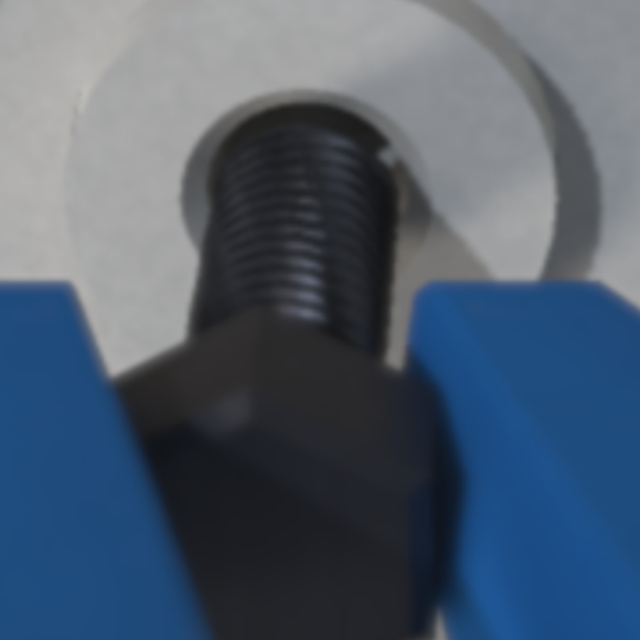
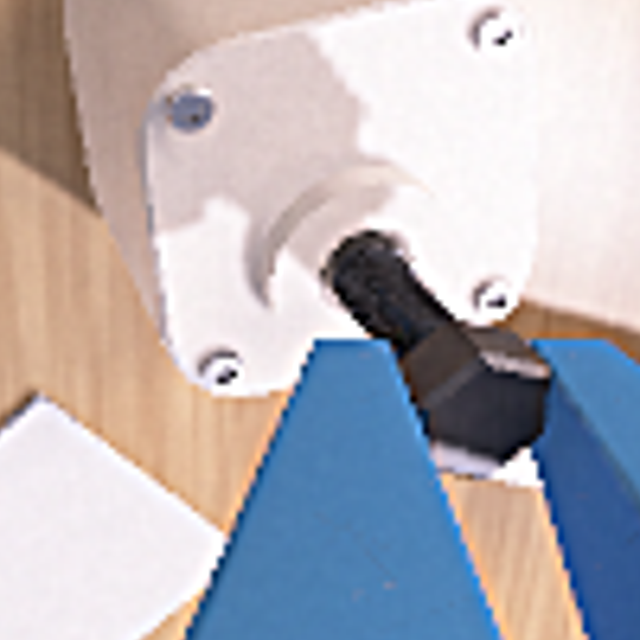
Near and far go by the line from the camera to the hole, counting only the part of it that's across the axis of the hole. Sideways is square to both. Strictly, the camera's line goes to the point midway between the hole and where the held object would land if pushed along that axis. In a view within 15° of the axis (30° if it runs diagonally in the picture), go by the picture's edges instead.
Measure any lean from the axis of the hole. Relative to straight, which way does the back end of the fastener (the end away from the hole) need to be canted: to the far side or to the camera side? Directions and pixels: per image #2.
Far side

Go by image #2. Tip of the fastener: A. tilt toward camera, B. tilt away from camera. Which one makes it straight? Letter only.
A

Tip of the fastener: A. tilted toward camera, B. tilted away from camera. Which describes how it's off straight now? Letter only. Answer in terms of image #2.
B

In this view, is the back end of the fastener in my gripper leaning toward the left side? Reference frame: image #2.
No
